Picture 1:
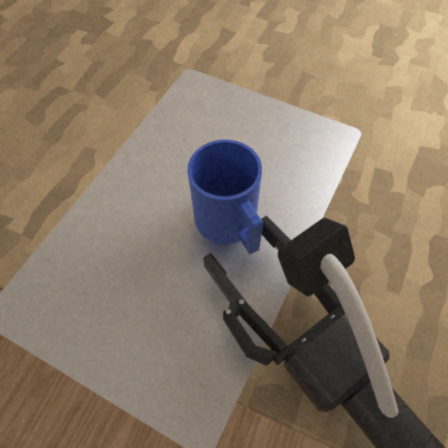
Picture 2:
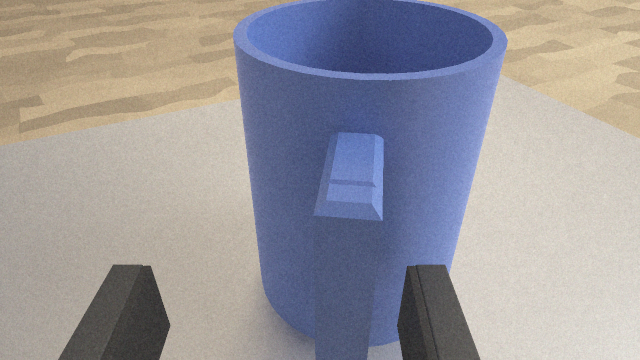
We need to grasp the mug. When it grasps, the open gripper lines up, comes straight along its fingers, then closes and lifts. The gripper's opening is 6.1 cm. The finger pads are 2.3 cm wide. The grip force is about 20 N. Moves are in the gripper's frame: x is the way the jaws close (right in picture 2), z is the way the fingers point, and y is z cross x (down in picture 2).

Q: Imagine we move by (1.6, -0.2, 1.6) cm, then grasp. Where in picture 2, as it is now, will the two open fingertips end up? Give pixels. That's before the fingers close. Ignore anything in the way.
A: (232, 245) and (449, 246)

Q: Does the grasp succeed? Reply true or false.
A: true

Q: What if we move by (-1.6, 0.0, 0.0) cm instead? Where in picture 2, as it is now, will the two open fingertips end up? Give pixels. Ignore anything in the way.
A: (98, 297) and (337, 297)

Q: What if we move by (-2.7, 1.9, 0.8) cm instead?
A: (91, 317) and (297, 317)

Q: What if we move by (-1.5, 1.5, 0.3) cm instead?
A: (122, 324) and (339, 324)

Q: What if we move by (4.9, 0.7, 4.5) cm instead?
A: (344, 205) and (519, 205)

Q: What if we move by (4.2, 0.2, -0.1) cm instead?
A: (328, 305) and (566, 305)

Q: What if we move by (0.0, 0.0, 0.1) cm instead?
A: (163, 293) and (400, 293)
